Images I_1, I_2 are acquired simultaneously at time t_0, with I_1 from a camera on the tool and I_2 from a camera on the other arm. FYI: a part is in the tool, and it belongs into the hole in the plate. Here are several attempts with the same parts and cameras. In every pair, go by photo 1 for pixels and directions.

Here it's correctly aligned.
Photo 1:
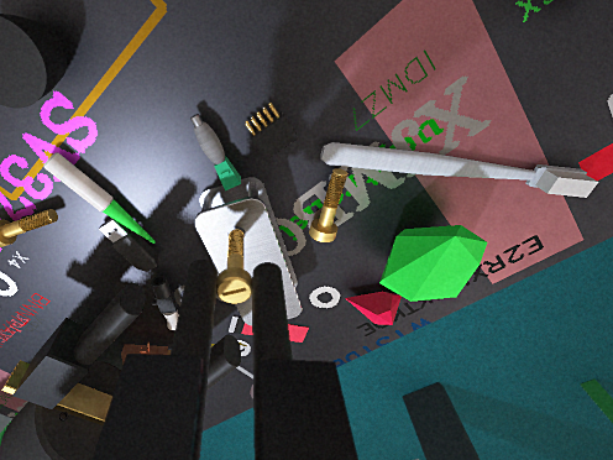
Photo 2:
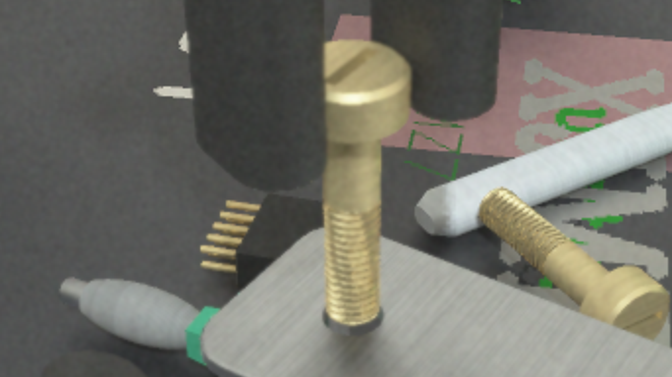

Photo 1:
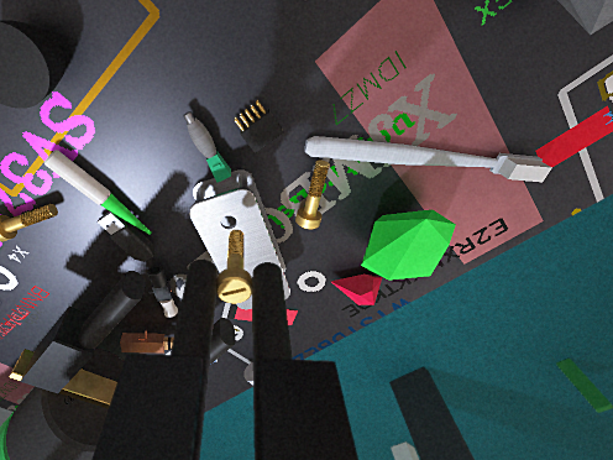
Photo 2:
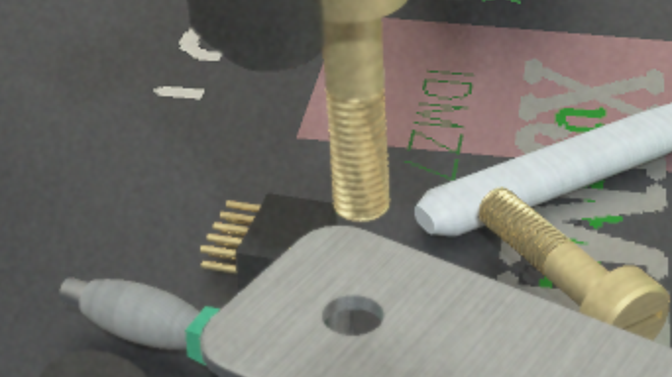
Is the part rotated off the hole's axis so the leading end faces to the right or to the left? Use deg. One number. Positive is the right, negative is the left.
3
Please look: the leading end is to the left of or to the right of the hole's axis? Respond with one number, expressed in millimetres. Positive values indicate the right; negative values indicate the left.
4.0
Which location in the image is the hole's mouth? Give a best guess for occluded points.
[228, 222]
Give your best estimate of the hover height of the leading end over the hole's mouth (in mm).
16.1 mm

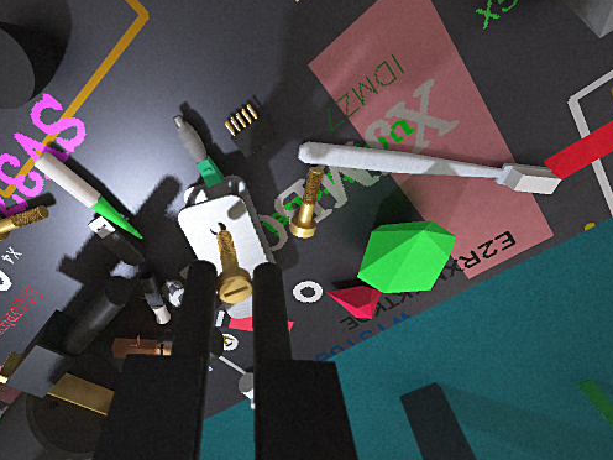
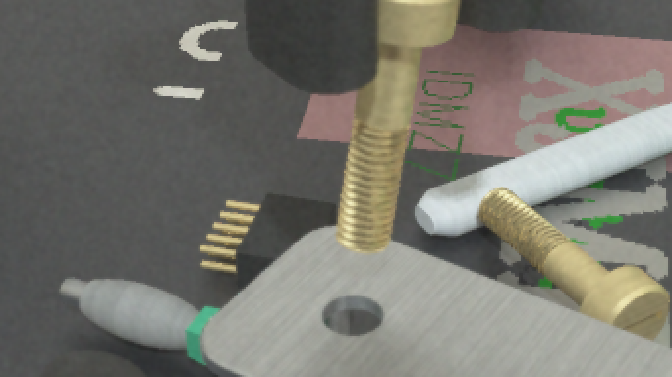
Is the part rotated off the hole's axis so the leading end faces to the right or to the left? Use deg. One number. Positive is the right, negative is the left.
-10
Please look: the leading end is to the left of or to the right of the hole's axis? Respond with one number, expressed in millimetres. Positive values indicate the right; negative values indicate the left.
3.4
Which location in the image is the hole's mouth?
[218, 228]
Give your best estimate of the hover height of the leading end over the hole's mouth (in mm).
10.3 mm

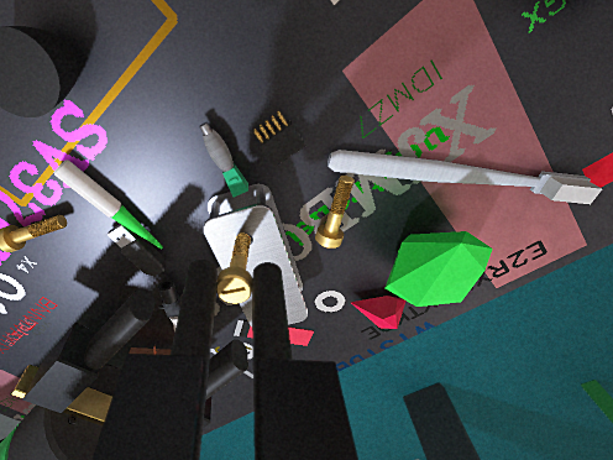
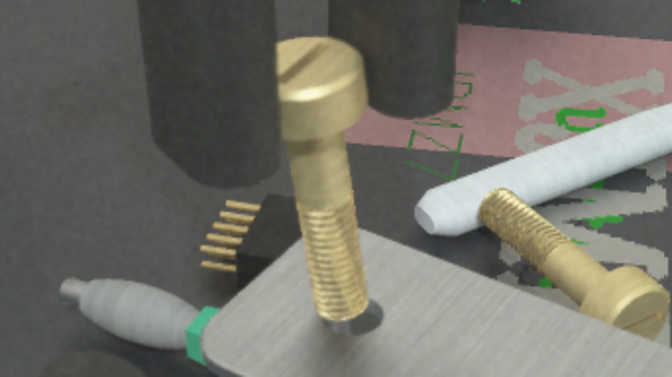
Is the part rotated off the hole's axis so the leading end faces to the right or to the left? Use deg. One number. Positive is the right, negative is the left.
5
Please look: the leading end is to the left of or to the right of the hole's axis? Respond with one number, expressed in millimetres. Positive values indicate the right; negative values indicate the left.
-0.8
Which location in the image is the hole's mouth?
[244, 240]
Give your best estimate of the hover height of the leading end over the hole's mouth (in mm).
1.5 mm
